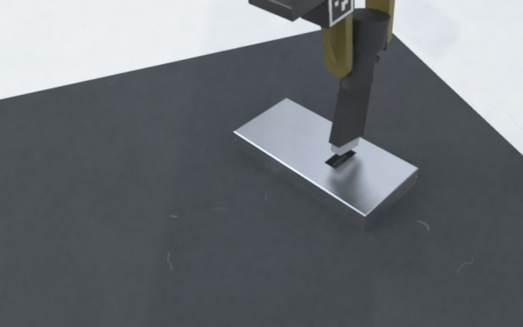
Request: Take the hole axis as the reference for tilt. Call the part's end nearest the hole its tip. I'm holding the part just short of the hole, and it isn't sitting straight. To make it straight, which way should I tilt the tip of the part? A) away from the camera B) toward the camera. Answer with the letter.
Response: A
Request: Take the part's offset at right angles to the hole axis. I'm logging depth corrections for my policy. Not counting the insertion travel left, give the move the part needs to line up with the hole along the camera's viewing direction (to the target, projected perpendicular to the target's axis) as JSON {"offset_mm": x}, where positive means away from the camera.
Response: {"offset_mm": -1.5}
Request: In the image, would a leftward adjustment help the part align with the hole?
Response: Yes
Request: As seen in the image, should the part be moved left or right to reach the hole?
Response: Left
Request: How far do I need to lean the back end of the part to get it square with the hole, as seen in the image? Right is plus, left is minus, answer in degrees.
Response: -6.0°
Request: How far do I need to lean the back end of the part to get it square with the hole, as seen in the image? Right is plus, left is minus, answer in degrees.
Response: -6.0°
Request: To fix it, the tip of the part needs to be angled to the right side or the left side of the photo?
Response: It needs to be angled to the right side.
